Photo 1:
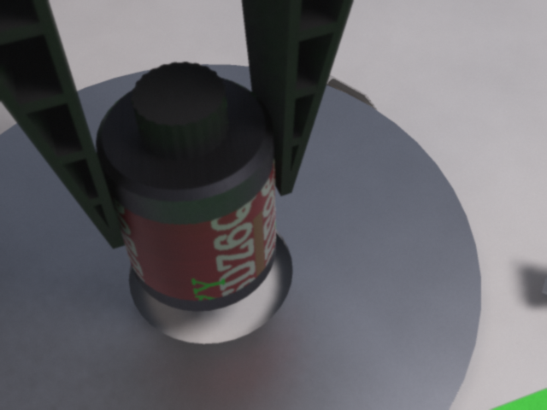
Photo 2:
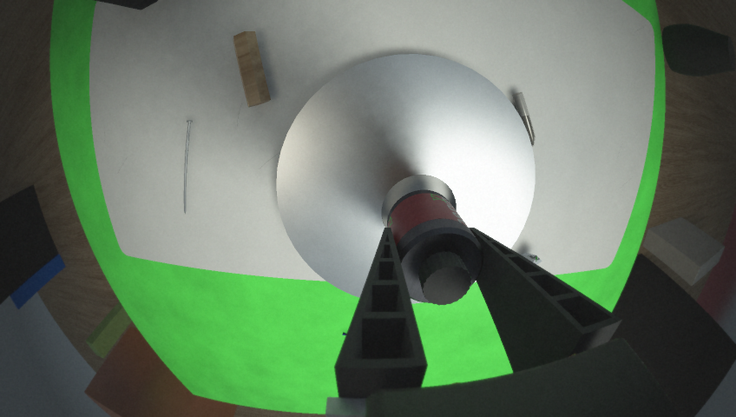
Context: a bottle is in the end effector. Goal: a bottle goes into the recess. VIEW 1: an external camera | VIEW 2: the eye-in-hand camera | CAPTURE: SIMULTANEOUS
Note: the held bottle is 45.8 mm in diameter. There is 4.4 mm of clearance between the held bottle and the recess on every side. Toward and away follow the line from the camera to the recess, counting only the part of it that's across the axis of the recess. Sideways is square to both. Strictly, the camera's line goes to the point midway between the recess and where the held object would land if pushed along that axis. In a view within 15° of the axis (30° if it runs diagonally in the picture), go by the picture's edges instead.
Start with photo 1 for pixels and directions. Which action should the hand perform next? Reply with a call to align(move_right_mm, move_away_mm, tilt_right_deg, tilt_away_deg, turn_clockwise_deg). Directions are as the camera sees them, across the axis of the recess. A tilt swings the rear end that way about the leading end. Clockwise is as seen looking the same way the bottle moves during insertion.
align(1.3, 1.5, 0, 0, 0)
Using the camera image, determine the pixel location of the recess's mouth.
[211, 269]
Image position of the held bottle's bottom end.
[204, 251]
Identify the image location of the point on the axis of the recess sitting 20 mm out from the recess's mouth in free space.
[205, 234]
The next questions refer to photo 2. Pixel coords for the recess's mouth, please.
[419, 211]
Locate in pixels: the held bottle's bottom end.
[421, 221]
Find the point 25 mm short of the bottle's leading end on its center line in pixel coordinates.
[428, 240]
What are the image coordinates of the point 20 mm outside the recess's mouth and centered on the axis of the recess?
[425, 224]
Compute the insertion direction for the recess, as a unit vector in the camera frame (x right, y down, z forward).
[0.00, -0.39, 0.92]
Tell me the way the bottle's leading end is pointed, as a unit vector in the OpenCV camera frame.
[0.00, -0.39, 0.92]
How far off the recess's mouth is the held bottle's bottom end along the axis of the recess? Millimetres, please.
13.1 mm
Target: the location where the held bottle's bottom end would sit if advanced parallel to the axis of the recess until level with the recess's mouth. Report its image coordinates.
[417, 213]
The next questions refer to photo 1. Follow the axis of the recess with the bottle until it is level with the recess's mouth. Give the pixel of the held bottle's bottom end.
[207, 274]
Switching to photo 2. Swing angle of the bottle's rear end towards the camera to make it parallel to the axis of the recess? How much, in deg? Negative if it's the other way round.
0
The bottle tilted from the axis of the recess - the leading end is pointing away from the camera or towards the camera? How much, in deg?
0°
